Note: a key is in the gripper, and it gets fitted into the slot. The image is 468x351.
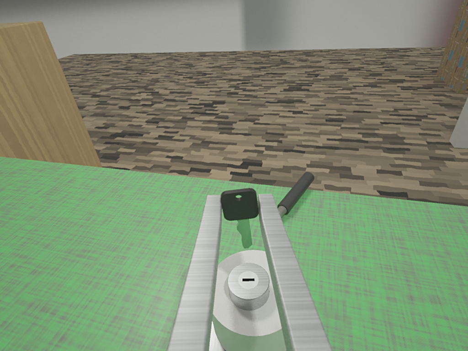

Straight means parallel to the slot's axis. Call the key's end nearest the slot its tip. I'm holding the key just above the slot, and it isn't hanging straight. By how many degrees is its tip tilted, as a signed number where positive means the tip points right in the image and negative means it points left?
3°

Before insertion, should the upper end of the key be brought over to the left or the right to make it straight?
right
